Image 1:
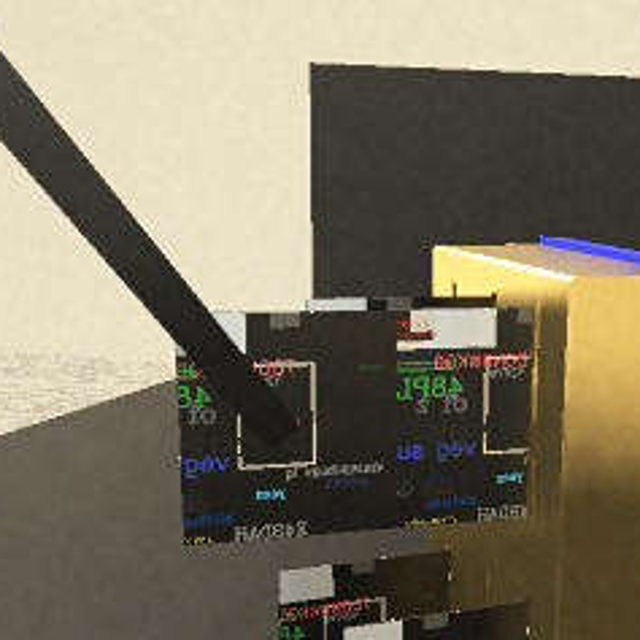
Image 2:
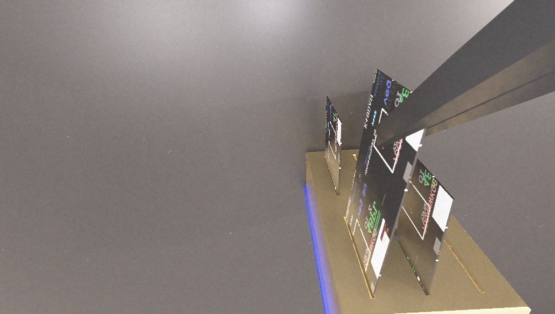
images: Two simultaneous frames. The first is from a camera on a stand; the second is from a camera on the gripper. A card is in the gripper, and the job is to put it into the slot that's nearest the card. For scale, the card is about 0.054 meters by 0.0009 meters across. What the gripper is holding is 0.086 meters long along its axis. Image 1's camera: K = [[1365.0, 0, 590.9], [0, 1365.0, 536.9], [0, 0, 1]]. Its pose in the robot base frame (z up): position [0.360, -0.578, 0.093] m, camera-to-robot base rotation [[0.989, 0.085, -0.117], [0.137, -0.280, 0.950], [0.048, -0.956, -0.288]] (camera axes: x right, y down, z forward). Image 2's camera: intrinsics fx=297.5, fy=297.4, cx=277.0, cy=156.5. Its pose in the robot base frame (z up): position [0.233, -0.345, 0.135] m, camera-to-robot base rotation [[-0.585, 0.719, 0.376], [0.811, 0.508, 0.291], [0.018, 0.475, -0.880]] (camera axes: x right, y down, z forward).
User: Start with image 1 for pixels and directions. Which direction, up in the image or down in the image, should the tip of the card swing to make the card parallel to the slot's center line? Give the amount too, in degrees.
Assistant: 1.2° up
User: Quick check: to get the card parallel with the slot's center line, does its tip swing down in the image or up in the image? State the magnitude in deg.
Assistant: 1.2° up
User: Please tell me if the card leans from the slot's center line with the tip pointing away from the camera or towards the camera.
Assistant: Towards
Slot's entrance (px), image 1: (534, 414)
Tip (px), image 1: (528, 414)
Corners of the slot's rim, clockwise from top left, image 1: (537, 310), (539, 311), (532, 513), (529, 512)
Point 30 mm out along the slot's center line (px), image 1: (426, 422)
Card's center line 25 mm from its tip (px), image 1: (434, 419)
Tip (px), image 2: (358, 248)
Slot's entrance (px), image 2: (357, 250)
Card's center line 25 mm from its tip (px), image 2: (367, 210)
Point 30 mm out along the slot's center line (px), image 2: (362, 204)
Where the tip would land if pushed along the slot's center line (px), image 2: (357, 250)
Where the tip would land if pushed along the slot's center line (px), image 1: (534, 414)
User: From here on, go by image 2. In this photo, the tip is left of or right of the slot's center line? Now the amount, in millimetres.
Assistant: 0.1 mm right
